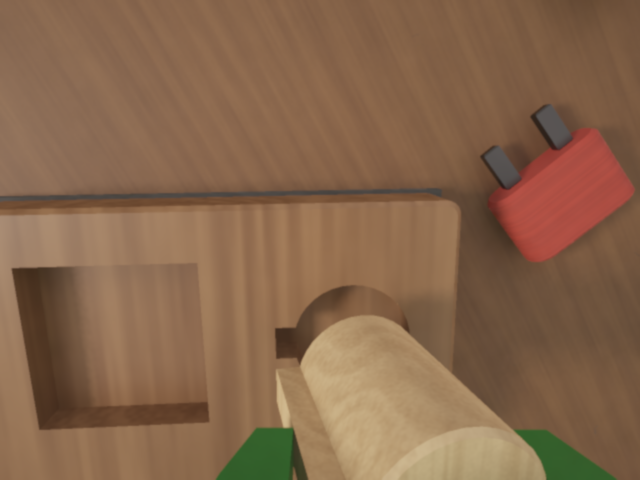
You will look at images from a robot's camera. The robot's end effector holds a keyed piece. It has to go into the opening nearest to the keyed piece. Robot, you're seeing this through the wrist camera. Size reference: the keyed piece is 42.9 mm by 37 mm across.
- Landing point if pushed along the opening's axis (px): (352, 349)
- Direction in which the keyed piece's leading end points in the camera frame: [-0.24, -0.19, 0.95]
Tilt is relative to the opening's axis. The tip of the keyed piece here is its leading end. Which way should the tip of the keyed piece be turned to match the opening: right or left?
Right
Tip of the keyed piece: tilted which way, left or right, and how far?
10° to the left
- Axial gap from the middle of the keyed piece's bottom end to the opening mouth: 15.2 mm
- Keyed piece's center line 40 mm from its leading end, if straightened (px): (387, 475)
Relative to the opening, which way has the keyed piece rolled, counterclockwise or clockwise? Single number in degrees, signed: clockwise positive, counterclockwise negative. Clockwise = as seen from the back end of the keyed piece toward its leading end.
1
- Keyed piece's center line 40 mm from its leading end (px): (421, 468)
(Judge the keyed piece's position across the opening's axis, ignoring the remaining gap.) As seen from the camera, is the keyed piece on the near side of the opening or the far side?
far
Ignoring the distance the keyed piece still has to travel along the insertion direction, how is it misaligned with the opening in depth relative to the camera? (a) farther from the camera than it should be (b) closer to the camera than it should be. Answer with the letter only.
a
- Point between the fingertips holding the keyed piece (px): (399, 446)
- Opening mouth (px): (352, 340)
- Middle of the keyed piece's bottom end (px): (358, 373)
